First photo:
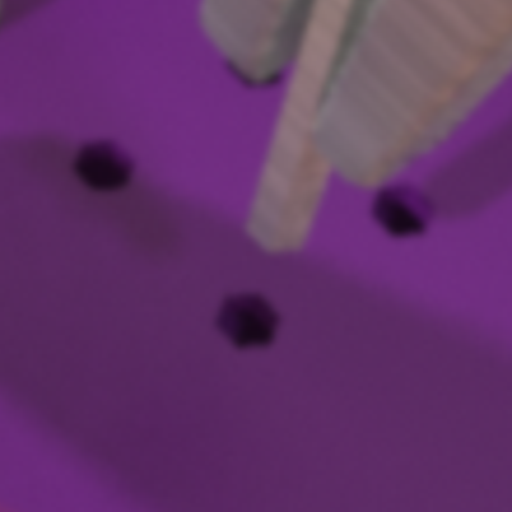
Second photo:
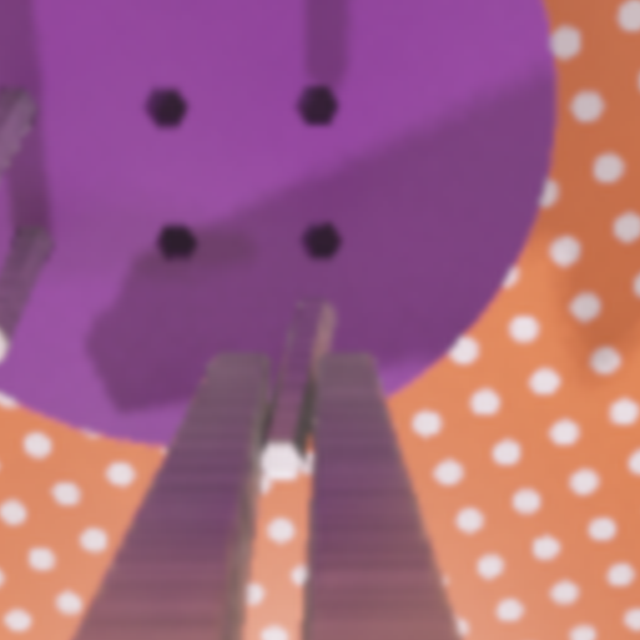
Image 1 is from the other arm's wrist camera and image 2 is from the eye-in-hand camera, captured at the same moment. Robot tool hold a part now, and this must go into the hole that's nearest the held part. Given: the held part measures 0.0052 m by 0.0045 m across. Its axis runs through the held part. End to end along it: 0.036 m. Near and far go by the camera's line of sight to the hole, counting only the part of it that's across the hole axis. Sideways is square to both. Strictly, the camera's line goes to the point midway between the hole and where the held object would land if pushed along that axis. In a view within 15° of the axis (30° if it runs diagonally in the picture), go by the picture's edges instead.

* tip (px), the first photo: (278, 227)
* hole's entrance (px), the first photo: (247, 320)
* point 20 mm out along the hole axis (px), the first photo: (301, 208)
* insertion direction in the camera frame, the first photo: [-0.01, 0.42, 0.91]
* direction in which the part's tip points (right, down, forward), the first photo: [0.03, 0.47, 0.88]
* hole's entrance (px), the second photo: (320, 241)
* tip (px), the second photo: (315, 312)
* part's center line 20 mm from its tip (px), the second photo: (297, 389)
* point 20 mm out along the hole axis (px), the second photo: (316, 306)
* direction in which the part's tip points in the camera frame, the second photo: [0.08, -0.52, 0.85]
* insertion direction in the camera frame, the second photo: [0.01, -0.52, 0.85]
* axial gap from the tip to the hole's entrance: 18.3 mm
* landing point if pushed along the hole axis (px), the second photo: (319, 253)
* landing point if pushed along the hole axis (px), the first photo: (230, 328)

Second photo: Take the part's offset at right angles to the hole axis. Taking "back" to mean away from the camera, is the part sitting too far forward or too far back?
too far back

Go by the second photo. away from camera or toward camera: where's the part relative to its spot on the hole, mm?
away from camera, 1.7 mm

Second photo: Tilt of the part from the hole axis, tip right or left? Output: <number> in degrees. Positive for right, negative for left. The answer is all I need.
4

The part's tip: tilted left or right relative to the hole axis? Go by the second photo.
right

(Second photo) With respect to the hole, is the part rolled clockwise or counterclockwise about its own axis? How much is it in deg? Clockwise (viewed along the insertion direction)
0 degrees

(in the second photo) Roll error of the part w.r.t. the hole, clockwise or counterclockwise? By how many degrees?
0 degrees

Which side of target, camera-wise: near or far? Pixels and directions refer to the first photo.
Near.

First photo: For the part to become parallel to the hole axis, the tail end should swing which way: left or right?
right

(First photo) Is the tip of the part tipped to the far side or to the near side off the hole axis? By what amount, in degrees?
near side, 2 degrees
